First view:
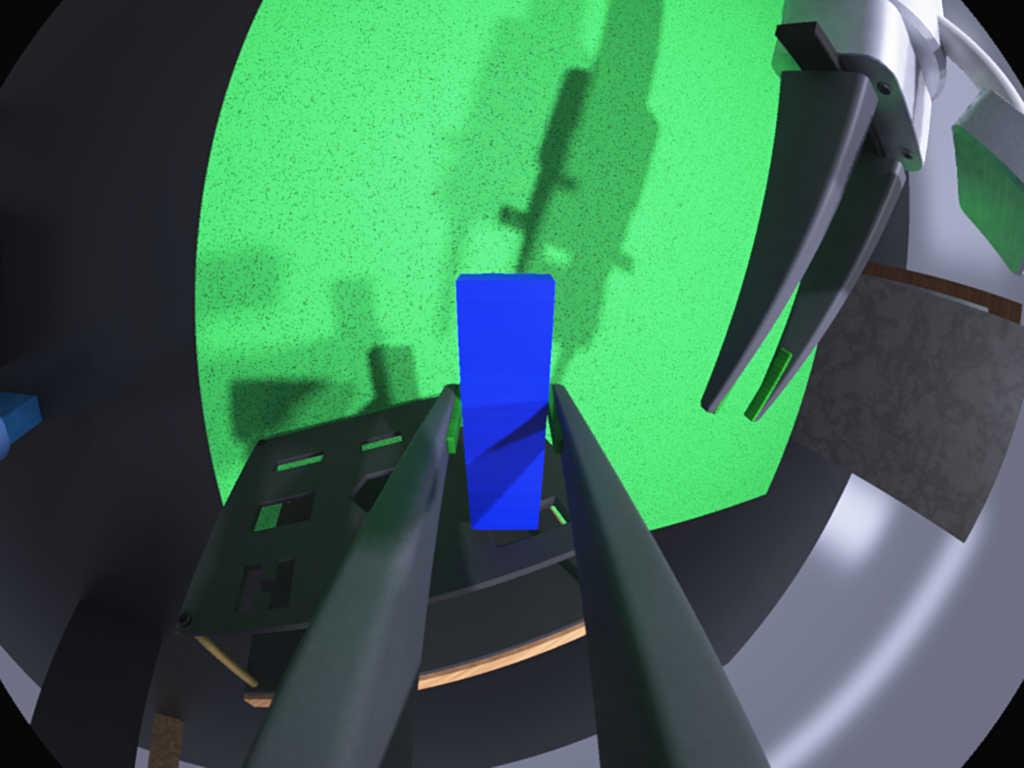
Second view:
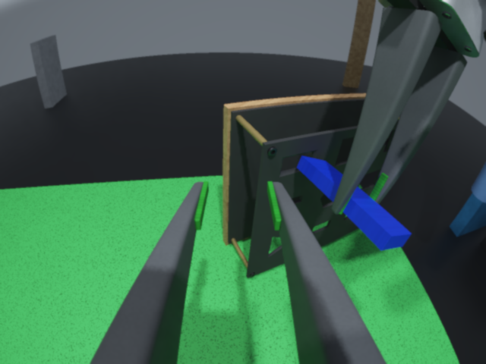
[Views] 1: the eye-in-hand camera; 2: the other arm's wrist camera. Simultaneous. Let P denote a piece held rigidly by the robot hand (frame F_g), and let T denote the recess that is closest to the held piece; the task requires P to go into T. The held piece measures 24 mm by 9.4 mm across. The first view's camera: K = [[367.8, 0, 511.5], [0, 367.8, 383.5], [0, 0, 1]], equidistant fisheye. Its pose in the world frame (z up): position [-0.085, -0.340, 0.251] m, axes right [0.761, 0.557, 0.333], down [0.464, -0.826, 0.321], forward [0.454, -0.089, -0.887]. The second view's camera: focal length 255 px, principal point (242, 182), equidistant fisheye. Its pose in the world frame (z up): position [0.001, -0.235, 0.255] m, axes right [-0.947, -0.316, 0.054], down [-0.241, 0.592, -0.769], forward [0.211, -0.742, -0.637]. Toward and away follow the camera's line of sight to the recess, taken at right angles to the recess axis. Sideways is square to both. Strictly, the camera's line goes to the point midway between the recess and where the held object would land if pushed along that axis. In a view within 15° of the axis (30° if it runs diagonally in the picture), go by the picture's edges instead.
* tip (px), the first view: (504, 520)
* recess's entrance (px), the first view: (527, 520)
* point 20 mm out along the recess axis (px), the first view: (522, 480)
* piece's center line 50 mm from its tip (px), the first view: (504, 406)
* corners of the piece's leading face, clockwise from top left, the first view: (473, 510), (535, 510), (537, 529), (471, 529)
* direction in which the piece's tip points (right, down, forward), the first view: [-0.01, 0.89, 0.47]
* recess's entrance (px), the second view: (298, 163)
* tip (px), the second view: (311, 164)
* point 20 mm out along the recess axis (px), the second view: (315, 179)
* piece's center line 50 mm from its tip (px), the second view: (354, 202)
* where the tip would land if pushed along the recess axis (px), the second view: (308, 161)
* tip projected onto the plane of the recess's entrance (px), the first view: (505, 527)
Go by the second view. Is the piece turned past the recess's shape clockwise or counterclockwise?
clockwise
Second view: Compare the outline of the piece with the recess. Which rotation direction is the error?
Clockwise
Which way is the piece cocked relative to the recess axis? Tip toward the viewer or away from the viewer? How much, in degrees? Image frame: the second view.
away, 9°
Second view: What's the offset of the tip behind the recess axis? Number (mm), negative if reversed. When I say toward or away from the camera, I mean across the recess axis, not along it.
+7
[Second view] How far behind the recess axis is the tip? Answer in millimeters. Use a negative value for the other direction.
+7
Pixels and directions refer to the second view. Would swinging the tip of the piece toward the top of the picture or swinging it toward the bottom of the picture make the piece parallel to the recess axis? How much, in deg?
up, 2°
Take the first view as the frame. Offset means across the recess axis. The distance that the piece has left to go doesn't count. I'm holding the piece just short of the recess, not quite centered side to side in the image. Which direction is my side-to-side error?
Leftward.
